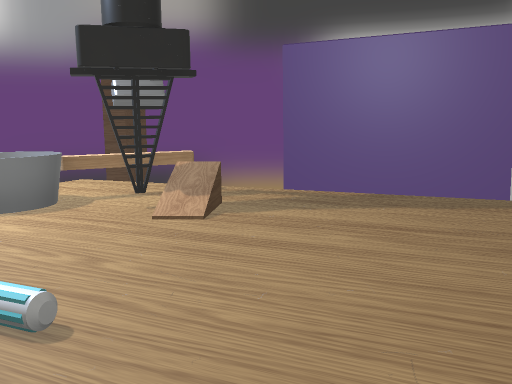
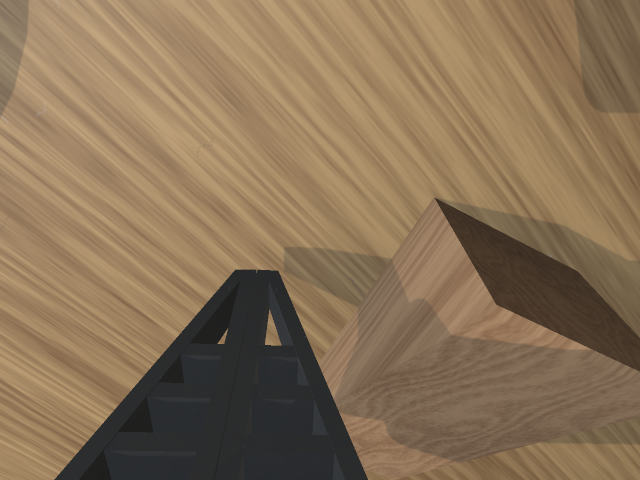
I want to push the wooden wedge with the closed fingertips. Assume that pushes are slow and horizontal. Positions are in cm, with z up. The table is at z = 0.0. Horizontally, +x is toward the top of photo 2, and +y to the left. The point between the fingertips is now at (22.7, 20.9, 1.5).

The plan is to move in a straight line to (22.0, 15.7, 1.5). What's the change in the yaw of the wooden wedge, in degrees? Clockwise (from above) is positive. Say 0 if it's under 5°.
32
